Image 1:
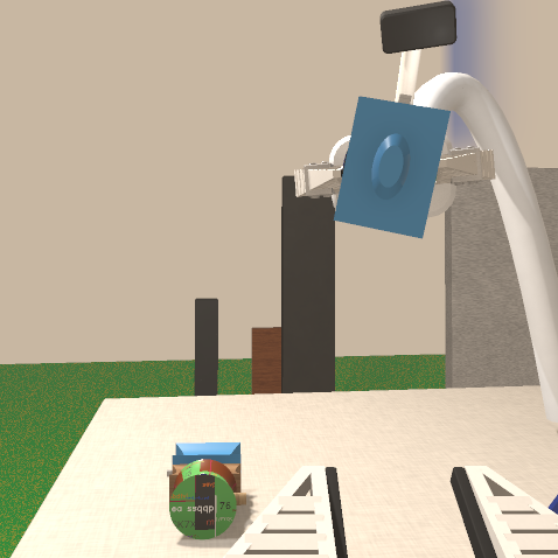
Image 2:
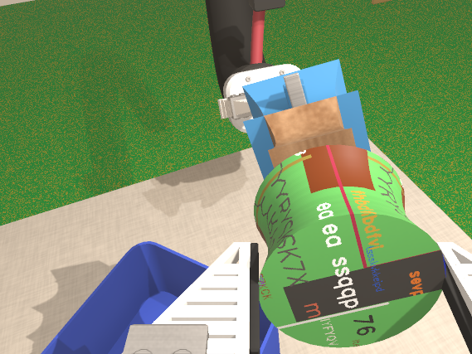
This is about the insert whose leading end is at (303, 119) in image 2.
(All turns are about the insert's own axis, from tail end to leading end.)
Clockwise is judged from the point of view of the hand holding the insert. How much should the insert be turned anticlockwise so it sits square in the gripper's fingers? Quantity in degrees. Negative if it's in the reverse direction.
-16
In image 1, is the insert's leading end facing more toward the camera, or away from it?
toward
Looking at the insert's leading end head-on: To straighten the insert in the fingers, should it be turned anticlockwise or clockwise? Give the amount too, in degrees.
16° anticlockwise
